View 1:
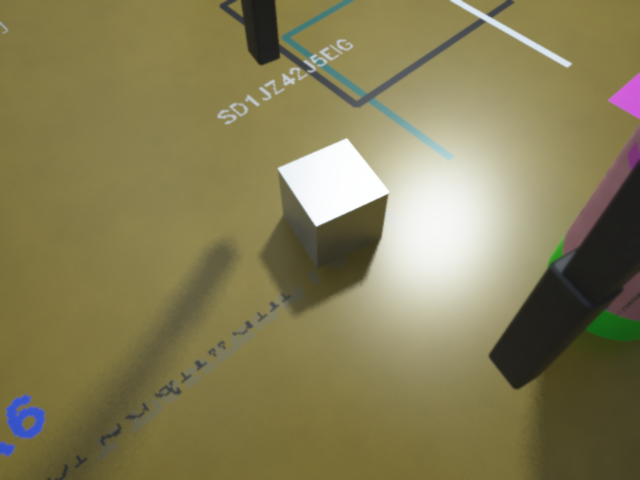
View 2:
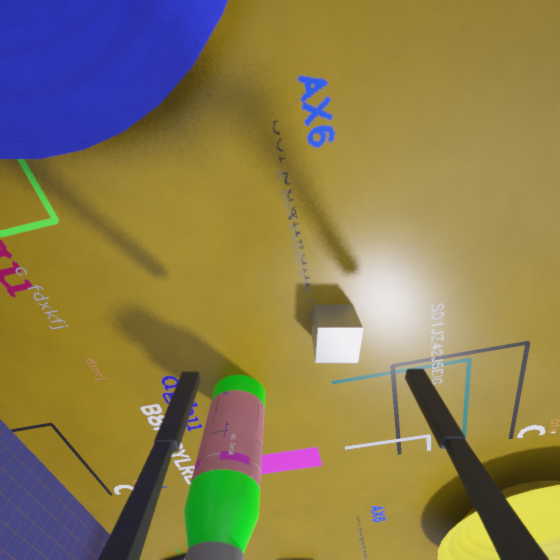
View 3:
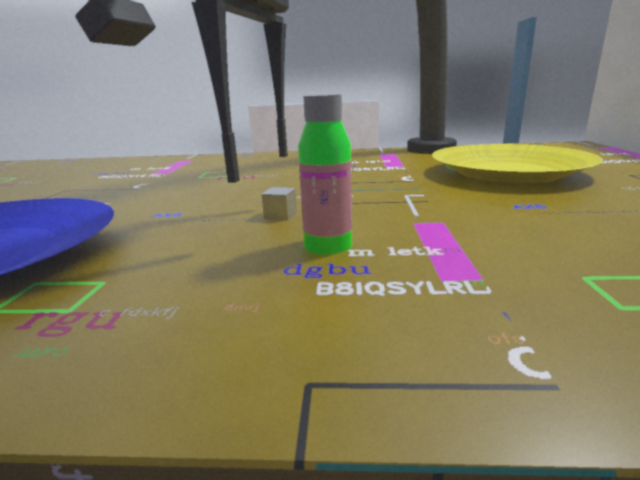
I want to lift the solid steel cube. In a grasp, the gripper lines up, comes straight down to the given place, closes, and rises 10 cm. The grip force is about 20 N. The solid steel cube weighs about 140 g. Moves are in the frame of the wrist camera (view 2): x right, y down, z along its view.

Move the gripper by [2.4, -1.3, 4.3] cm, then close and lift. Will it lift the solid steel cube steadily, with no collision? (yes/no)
yes

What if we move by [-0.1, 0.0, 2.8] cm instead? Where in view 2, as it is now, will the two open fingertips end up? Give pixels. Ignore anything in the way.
[210, 361] and [383, 359]

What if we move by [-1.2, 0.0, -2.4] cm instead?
[158, 393] and [400, 390]

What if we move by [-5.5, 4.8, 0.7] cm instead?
[100, 462] and [296, 460]
